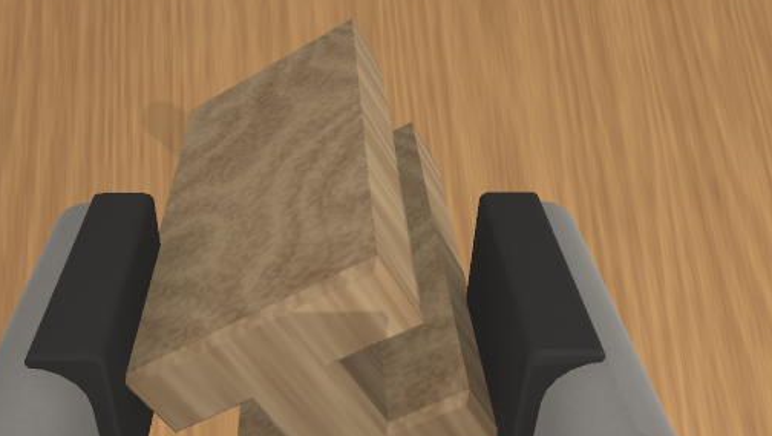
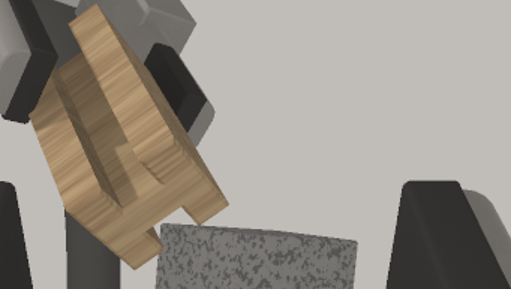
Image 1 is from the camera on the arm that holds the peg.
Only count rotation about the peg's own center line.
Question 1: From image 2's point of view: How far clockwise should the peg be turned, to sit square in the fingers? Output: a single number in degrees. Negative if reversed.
-31
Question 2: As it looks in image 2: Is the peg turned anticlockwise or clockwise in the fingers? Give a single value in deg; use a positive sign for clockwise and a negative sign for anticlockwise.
31
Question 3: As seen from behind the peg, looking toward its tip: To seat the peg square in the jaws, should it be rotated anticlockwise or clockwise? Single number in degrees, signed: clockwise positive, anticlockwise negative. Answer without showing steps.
31
